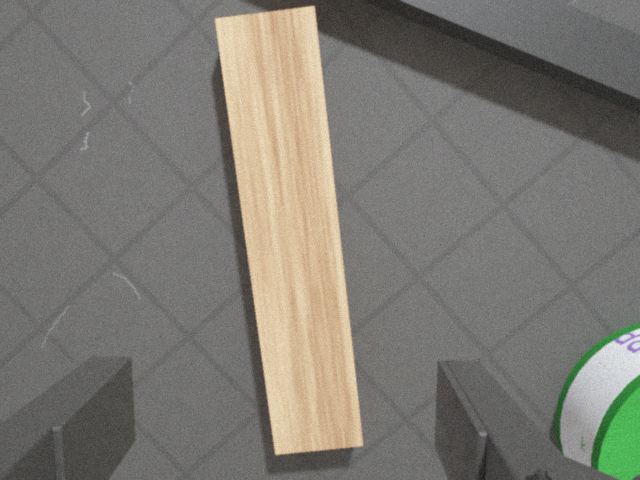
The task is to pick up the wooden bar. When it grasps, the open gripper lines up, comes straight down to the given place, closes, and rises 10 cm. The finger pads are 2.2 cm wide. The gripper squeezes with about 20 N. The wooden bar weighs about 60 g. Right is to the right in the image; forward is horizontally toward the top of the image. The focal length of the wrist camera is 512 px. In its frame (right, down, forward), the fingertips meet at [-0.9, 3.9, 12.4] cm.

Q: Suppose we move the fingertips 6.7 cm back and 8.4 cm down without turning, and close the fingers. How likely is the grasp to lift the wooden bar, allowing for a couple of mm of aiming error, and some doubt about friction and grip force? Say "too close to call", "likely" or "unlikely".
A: unlikely

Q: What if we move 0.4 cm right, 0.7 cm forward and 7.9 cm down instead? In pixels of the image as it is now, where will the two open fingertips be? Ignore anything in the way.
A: [219, 289] and [405, 291]

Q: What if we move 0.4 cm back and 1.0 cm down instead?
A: [149, 395] and [427, 399]
